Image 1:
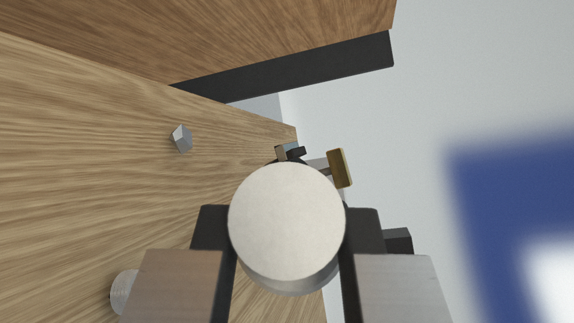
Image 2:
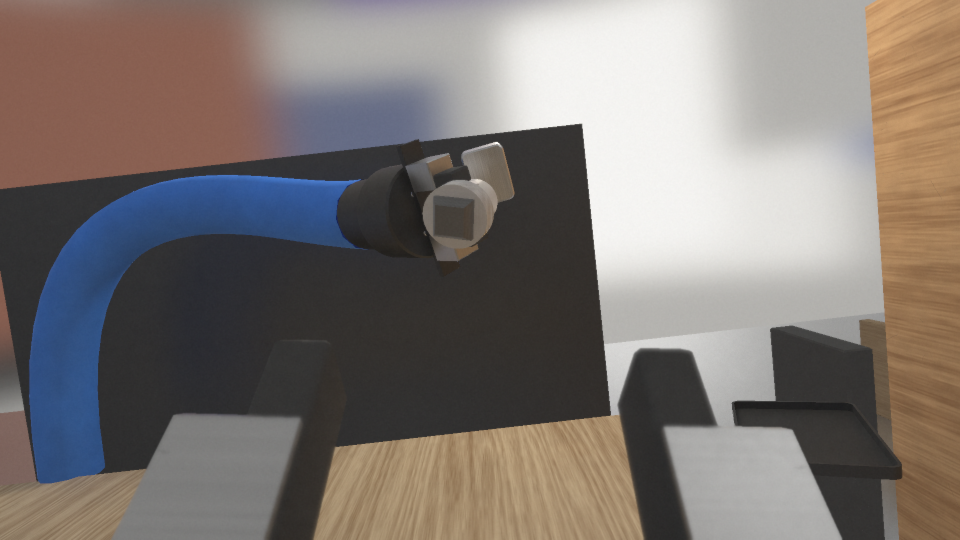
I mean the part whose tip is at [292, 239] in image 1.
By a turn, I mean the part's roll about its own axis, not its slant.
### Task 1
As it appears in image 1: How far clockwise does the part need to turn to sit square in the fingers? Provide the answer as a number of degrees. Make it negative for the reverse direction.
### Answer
+19

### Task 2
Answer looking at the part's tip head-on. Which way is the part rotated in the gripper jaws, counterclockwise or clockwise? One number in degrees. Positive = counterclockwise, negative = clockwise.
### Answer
-19

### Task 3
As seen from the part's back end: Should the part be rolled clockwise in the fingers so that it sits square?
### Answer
yes

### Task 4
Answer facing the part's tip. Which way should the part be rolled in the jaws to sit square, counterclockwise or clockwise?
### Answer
counterclockwise
